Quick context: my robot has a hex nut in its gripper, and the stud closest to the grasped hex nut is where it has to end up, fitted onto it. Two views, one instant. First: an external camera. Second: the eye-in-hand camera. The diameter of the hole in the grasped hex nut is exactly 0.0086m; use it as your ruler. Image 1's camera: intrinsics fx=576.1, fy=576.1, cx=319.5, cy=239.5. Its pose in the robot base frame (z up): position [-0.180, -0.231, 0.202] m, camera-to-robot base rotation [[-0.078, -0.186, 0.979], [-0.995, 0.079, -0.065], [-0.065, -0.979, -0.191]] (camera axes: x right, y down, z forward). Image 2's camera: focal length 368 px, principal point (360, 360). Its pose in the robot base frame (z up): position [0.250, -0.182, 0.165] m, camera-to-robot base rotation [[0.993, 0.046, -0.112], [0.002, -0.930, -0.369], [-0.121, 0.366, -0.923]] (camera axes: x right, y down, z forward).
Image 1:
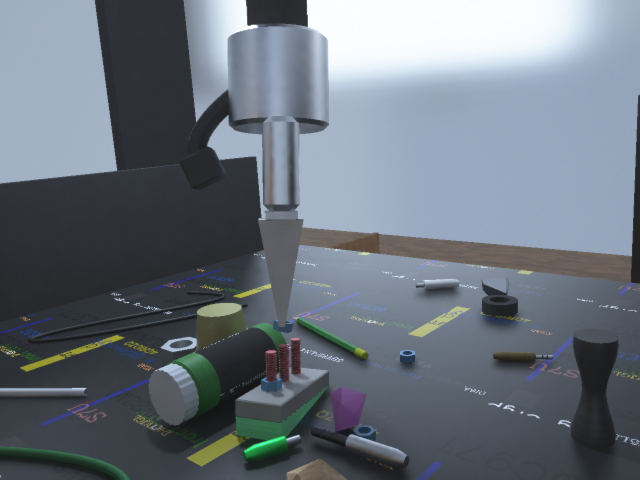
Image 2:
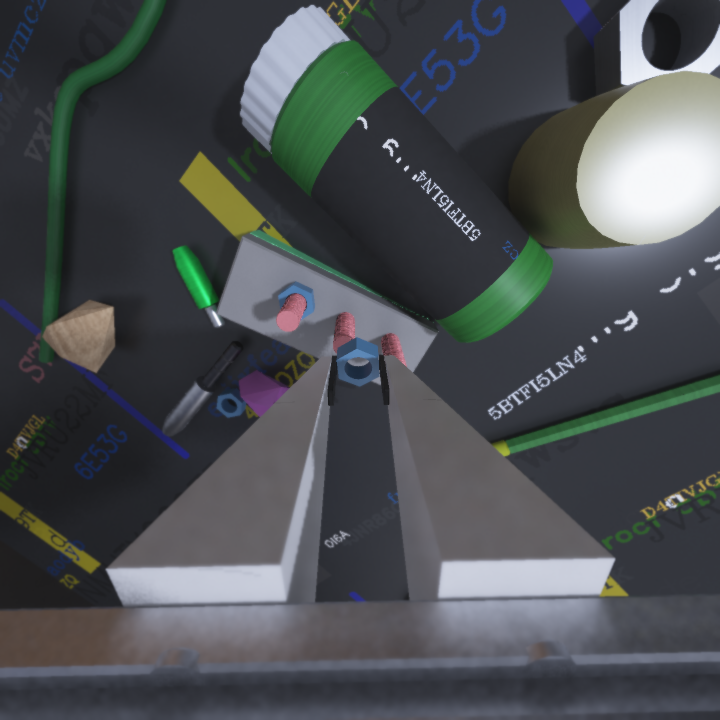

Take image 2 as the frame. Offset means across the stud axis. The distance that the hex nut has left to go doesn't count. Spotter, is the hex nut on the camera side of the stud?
Yes

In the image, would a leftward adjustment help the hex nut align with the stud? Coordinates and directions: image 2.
Yes

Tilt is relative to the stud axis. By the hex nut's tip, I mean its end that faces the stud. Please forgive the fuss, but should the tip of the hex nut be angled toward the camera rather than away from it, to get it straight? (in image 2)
No

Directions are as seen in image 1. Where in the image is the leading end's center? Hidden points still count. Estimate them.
(282, 330)

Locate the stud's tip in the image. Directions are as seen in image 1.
(283, 345)

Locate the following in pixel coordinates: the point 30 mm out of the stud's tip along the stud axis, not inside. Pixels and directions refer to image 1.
(283, 305)

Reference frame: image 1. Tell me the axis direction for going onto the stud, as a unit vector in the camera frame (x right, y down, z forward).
[0.01, 1.00, 0.05]

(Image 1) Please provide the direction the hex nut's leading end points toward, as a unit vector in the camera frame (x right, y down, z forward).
[-0.18, 0.98, 0.04]

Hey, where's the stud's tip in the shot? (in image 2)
(343, 346)

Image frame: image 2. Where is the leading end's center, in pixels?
(358, 355)

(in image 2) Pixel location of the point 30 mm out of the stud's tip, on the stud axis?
(340, 389)

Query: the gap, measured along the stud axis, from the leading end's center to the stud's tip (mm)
10.1 mm

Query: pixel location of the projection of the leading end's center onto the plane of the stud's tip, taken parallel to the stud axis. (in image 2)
(358, 343)

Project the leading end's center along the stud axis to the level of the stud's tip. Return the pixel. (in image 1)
(282, 343)

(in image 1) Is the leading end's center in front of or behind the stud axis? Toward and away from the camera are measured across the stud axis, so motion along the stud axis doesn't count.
Behind

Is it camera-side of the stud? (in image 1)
No.
